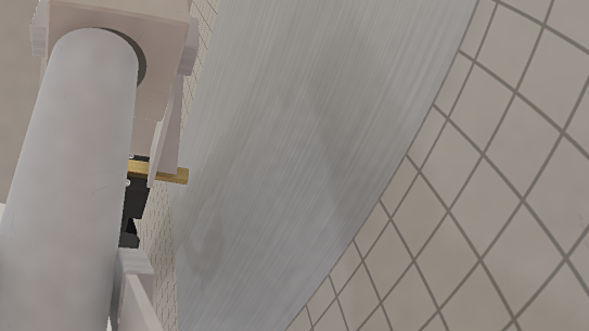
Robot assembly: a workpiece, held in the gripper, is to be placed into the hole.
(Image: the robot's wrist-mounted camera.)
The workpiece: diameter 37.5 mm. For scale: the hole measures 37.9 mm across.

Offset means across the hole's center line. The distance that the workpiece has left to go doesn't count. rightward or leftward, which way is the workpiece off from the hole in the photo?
leftward

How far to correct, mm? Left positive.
-3.5 mm

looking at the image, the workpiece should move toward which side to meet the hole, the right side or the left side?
the right side

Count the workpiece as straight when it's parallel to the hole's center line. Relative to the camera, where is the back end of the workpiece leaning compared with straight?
Away from the camera

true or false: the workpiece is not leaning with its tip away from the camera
true

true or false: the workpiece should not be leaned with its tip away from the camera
false
